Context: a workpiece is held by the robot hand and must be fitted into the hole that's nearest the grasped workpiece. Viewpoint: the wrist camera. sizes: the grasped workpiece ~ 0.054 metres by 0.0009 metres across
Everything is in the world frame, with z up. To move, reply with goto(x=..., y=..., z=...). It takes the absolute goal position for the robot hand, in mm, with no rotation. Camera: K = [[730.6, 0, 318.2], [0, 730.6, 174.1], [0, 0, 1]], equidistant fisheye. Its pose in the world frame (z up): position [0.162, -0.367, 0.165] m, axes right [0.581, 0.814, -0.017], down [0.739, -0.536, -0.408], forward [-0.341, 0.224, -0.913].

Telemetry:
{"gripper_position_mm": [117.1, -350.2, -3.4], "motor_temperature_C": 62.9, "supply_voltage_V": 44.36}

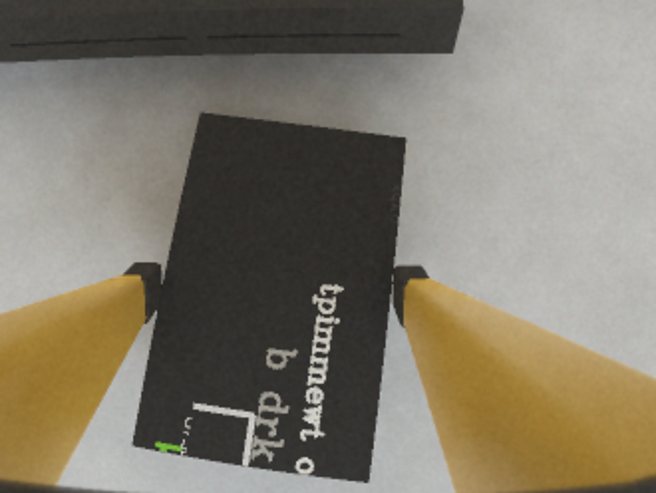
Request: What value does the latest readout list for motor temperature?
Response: 62.9 C
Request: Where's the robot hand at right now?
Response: [117.1, -350.2, -3.4]
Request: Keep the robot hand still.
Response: goto(x=117.1, y=-350.2, z=-3.4)
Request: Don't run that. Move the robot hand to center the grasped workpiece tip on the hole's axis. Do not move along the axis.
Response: goto(x=117.0, y=-350.3, z=-5.4)
